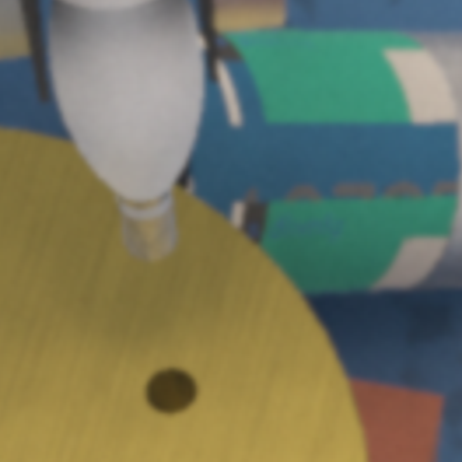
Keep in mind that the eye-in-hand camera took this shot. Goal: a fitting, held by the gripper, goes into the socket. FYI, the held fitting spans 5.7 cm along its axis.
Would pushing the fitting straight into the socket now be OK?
Yes. It's lined up and straight, so slide it straight in.
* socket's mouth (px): [171, 390]
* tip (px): [150, 239]
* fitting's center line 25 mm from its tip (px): [122, 33]
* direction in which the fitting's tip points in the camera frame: [-0.02, 0.50, 0.86]
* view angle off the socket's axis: 29°
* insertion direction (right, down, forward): [-0.02, 0.50, 0.86]
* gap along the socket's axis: 24 mm
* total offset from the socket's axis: 0 mm
